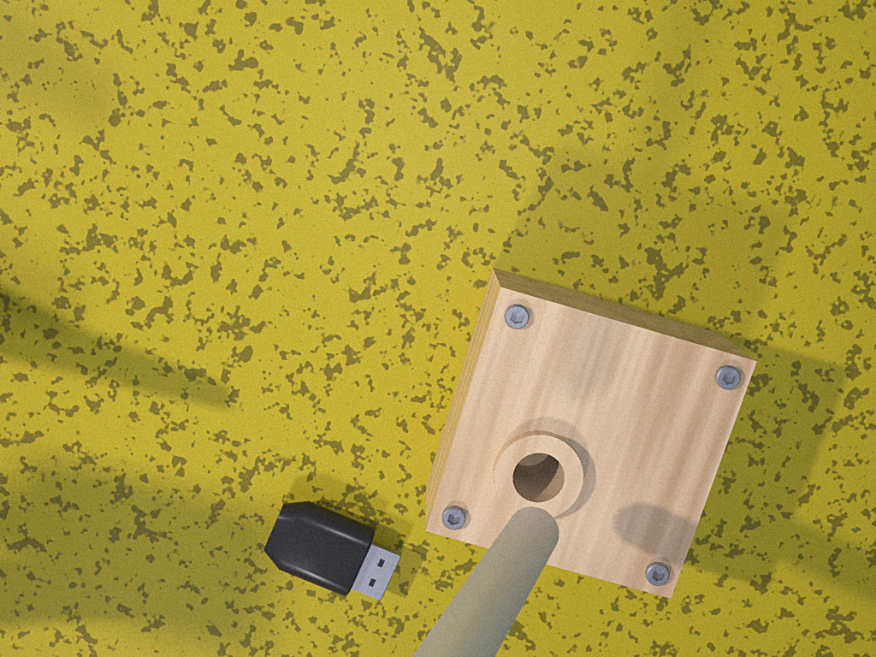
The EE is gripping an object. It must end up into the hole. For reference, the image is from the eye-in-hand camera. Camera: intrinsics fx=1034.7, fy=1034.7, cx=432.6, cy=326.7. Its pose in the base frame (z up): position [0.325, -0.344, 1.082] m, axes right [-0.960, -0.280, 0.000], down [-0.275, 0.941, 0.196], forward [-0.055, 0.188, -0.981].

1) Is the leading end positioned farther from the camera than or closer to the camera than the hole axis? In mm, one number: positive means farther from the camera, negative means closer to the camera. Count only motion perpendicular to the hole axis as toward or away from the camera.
2.4

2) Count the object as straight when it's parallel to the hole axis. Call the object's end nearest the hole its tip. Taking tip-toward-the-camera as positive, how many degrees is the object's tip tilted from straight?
-6 degrees

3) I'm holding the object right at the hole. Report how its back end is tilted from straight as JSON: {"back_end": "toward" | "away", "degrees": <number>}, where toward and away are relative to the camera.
{"back_end": "toward", "degrees": 6}

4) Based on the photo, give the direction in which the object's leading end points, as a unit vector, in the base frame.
[-0.30, -0.07, -0.95]

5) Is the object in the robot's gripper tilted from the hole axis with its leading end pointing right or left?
Right

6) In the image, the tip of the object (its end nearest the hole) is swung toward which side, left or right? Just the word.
right

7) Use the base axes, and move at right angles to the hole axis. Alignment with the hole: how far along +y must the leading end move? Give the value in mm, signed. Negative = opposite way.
-4.2

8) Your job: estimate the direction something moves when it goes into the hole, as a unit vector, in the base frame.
[0.00, 0.00, -1.00]
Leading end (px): (533, 531)
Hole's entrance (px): (538, 477)
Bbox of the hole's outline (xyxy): [512, 453, 564, 502]
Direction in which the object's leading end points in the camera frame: [0.31, -0.16, 0.94]
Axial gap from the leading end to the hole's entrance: 24.3 mm
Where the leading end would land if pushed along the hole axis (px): (523, 491)
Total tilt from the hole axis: 18°
